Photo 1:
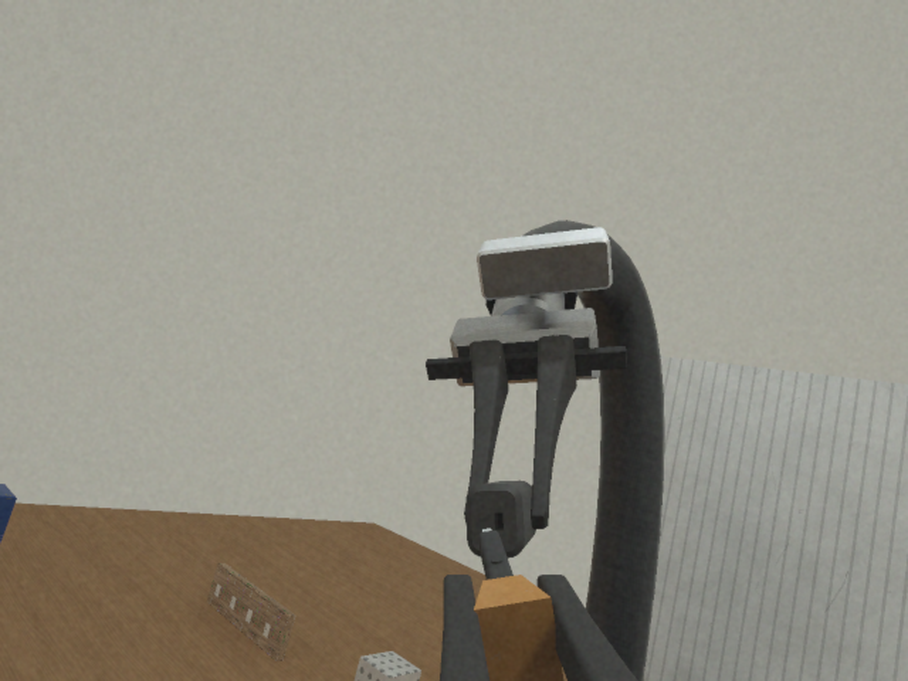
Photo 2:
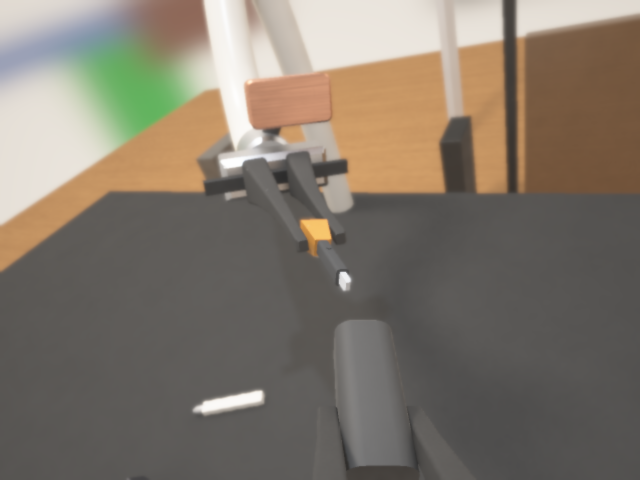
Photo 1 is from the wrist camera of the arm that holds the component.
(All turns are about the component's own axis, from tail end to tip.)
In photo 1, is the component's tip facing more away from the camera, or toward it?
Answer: away
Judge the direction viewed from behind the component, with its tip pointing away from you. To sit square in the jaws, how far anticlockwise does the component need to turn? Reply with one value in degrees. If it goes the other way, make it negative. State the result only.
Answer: -9
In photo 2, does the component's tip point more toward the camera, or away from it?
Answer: toward
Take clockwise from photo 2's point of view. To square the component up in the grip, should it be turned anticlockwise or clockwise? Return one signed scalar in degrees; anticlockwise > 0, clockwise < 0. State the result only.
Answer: 9
